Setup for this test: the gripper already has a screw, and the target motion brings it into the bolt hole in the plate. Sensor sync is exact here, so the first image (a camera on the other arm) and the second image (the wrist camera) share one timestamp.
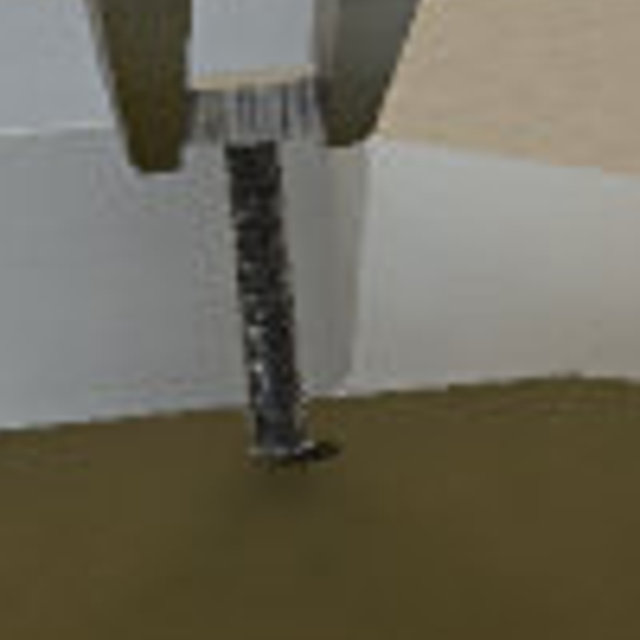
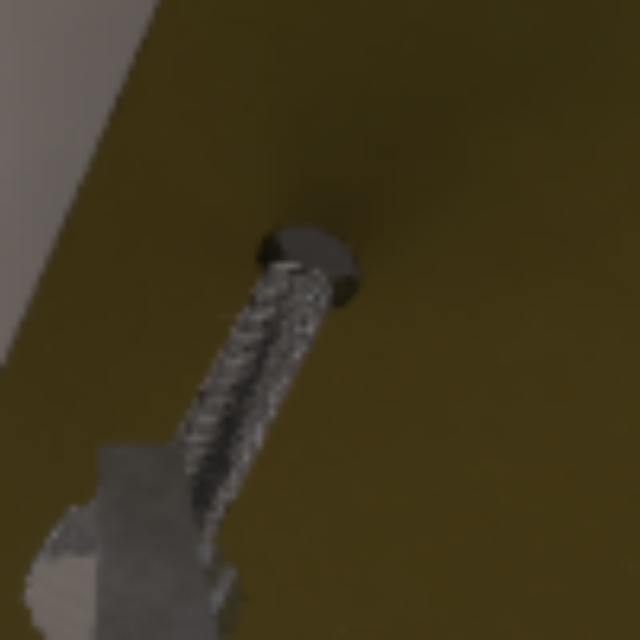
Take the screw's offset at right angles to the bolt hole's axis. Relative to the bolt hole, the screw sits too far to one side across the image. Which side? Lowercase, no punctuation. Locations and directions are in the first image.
left
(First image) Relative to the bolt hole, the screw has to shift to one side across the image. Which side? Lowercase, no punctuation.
right
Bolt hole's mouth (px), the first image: [301, 450]
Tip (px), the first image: [279, 450]
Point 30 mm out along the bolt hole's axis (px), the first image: [271, 88]
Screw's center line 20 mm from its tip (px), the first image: [257, 209]
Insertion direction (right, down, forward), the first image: [0.04, 0.93, 0.38]
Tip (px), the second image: [298, 286]
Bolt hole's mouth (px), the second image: [309, 268]
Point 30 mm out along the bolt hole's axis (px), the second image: [147, 603]
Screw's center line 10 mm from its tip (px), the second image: [246, 386]
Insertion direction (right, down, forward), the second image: [0.40, -0.66, 0.64]
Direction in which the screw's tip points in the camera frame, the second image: [0.42, -0.65, 0.63]
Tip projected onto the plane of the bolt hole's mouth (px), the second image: [299, 284]
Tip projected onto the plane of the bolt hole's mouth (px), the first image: [280, 452]
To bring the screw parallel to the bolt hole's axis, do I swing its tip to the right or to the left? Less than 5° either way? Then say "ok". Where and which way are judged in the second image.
ok
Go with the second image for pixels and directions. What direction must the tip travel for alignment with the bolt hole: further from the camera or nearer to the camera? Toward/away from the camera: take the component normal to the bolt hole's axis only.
Nearer
